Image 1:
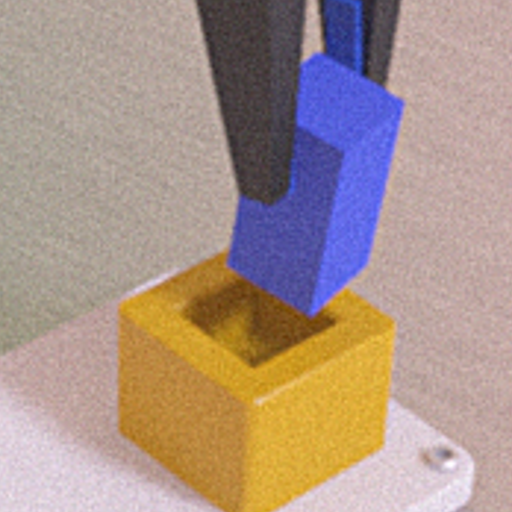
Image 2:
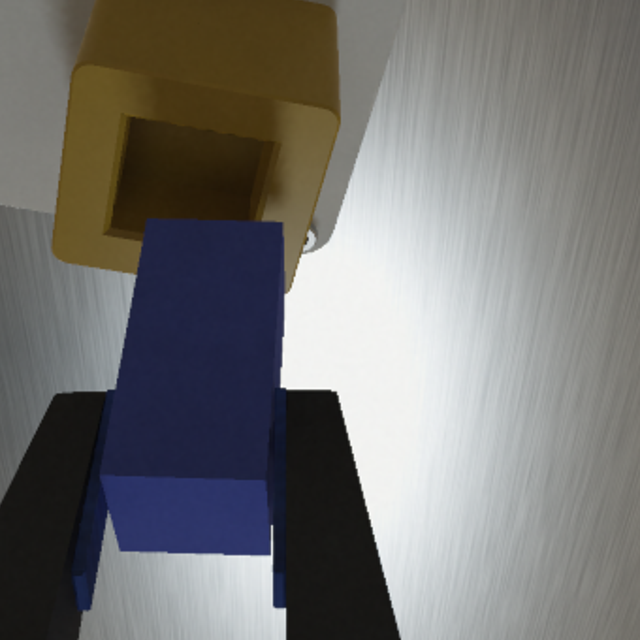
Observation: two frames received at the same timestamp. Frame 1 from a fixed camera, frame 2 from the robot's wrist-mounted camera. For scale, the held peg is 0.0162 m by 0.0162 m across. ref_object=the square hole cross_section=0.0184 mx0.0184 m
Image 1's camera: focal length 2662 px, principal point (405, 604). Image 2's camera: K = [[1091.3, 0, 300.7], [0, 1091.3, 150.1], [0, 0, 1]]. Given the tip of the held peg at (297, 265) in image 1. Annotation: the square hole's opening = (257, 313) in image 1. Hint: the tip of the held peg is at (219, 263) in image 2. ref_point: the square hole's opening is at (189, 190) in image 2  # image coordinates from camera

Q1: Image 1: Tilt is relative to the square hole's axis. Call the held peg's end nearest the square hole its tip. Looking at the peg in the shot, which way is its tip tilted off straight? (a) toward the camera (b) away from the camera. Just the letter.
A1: b
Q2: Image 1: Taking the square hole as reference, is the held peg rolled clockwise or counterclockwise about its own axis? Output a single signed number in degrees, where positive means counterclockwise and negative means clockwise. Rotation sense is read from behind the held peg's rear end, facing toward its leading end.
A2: +13
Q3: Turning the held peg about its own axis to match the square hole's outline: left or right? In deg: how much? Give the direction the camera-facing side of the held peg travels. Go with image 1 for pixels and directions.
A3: Left, 13°
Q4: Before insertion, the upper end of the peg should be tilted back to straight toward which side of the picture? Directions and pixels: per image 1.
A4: Left
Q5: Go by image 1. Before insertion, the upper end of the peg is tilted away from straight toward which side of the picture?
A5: Right
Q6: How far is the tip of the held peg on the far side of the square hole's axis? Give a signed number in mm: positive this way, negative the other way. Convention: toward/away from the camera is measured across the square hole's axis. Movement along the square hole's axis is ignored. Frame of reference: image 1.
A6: +1
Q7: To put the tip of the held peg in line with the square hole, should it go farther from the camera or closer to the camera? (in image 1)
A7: Closer
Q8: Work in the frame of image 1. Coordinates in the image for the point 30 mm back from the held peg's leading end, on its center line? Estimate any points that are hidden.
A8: (327, 117)
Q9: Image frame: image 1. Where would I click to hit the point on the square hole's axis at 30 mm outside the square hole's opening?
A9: (264, 156)
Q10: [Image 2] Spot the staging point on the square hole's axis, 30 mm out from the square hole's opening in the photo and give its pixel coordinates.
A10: (163, 367)
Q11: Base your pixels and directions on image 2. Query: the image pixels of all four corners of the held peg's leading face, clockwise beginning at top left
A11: (146, 218), (283, 221), (285, 305), (160, 302)
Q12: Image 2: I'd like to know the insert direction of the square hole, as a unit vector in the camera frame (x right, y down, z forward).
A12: [0.01, -0.59, 0.81]
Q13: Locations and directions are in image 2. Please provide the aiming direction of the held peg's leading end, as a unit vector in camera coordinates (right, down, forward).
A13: [0.04, -0.70, 0.71]
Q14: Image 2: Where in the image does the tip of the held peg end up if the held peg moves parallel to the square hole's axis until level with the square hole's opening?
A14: (223, 216)
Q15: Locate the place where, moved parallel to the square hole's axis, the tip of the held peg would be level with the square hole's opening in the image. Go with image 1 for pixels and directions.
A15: (294, 311)
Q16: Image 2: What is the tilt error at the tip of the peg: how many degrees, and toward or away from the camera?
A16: 8° toward the camera
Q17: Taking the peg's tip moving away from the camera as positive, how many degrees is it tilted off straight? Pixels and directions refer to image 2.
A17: -8°
